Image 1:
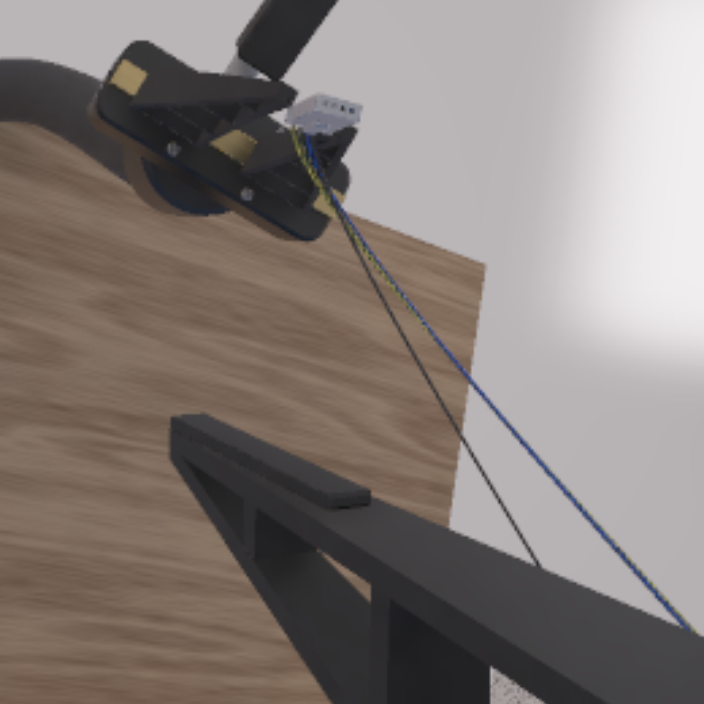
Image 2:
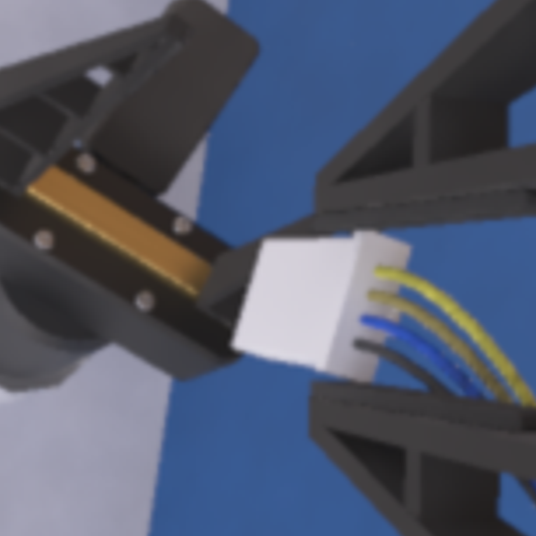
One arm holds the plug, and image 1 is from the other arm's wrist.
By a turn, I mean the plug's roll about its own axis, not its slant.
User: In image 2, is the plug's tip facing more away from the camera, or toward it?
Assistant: away
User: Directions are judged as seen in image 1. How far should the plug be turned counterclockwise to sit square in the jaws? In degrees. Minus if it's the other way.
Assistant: -16.0
